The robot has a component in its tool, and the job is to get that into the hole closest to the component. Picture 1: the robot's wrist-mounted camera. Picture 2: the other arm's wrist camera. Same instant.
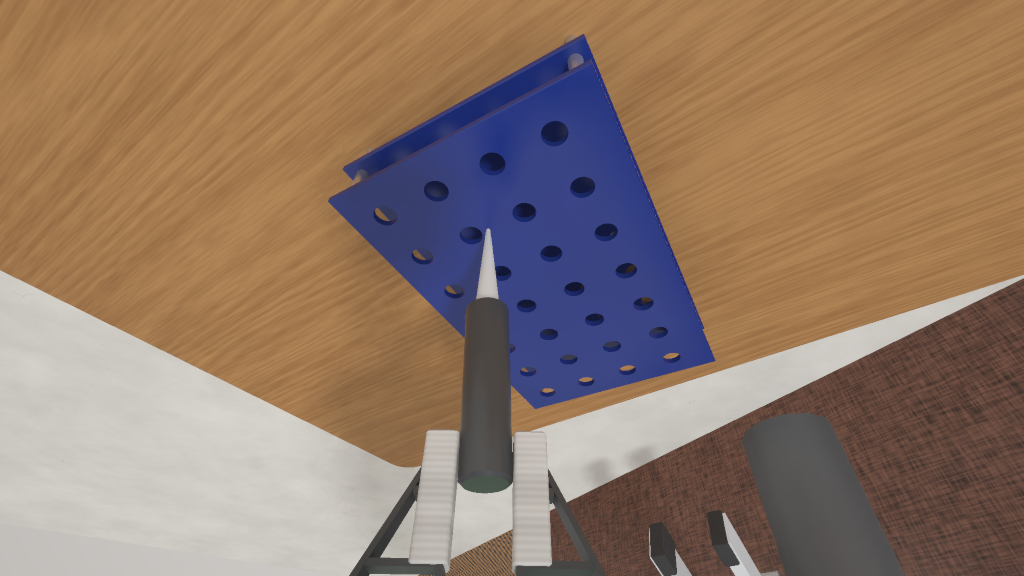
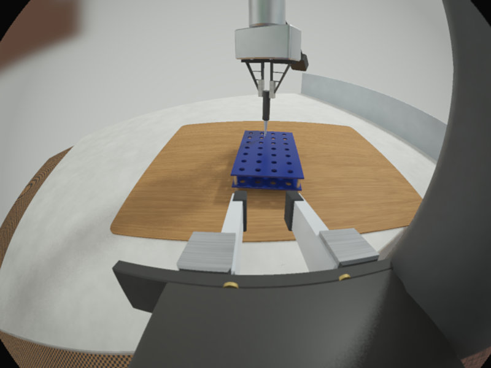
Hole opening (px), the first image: (471,235)
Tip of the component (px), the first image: (488,230)
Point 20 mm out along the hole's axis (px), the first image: (467,273)
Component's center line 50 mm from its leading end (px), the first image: (487,342)
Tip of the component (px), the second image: (265,137)
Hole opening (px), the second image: (261,137)
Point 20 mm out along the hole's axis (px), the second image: (261,127)
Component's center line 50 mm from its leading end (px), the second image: (266,113)
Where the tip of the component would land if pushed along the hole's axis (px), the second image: (265,138)
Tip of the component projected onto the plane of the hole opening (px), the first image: (488,229)
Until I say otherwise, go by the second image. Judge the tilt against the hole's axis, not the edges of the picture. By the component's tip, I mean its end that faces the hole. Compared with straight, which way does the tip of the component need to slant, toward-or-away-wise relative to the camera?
Toward the camera
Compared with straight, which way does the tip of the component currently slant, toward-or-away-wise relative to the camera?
Away from the camera
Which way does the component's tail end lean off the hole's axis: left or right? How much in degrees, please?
Right, 1°
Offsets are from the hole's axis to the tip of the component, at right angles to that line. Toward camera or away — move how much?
0.8 mm away from the camera.
